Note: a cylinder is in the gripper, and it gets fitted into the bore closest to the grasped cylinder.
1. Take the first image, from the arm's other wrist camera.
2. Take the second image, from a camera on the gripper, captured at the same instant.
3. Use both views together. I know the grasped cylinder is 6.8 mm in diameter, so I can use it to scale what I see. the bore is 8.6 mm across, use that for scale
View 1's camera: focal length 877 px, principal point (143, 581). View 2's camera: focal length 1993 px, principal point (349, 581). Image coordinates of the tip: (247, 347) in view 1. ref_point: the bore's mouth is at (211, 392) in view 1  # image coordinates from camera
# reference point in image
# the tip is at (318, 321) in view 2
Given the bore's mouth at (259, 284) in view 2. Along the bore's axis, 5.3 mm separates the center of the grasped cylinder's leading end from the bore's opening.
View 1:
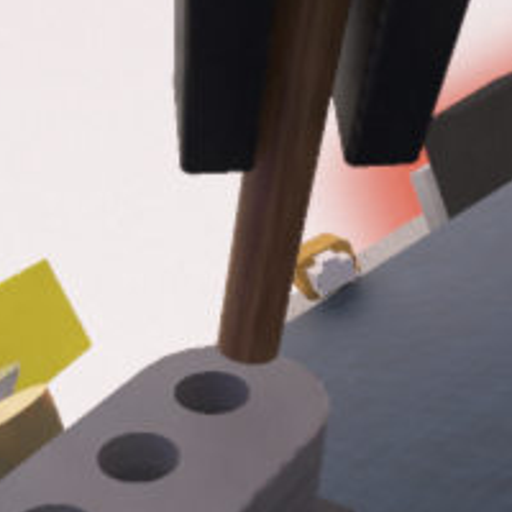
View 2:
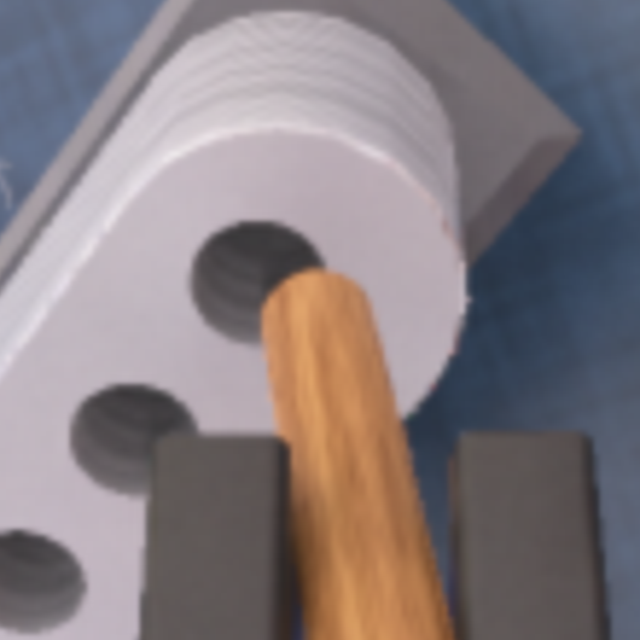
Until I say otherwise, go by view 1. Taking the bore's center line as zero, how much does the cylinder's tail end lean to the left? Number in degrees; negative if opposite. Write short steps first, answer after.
Tip at (247, 347)
30 mm back along its center line: (304, 29)
If it were straight, that would be at (264, 28)
The difference has a component of 40.1 px to the right
At about 12.04 px/mm, that's 40.1 / 12.04 = 3.3 mm
Its tail end leans asin(3.3 / 30) = 6° that way, so its tip points to the left
So: -6

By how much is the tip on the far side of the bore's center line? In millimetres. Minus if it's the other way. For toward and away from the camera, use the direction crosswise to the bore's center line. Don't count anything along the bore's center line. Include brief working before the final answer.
View 1: tip at (247, 347), bore at (211, 392)
View 2: tip at (318, 321), bore at (259, 284)
Let g be the gap along the axis, d the offset away from view 1's camera, and s the offset to the right in view 1
s ≈ 3.7 mm
In view 1 it looks 4.7 mm out along the axis: 0.84 g + 0.55 d - 0.01 s = 4.7
In view 2 it looks 1.8 mm out along the axis: 0.45 g - 0.89 d - 0.01 s = 1.8
Solving: g = 5.3 mm, d = 0.6 mm
So: 0.6

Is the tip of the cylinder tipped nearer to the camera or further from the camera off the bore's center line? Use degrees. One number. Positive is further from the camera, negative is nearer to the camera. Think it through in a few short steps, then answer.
If it were straight, the cylinder would be seen about 60° from end-on
It's seen about 61° from end-on
Its tail end leans 61 - 60 = 1° further from the camera, so its tip points nearer to the camera
So: -1

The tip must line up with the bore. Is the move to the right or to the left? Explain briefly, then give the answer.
Tip at (247, 347), bore at (211, 392)
Gap along the axis ≈ 5.3 mm
Pushed straight in, it lands at (245, 389)
Its miss has a component of 33.3 px to the right
Scale that way ≈ 8.94 px/mm
Offset = 33.3 / 8.94 = 3.7 mm
So: left
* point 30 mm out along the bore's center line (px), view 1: (218, 100)
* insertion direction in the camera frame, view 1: [0.04, 0.70, 0.71]
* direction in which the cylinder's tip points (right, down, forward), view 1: [-0.07, 0.70, 0.71]
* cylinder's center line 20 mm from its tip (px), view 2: (353, 503)
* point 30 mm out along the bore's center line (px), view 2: (231, 559)
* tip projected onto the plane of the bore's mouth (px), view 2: (319, 281)

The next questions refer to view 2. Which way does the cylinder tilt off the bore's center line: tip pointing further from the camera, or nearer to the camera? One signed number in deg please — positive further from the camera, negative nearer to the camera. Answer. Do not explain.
1
